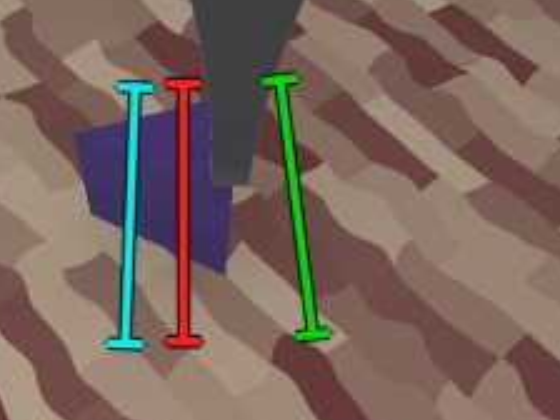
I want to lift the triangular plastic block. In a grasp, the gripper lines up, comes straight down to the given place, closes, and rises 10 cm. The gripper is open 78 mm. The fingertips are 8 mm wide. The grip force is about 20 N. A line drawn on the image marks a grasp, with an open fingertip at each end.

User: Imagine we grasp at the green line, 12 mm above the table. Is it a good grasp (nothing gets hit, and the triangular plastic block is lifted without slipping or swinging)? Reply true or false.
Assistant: false
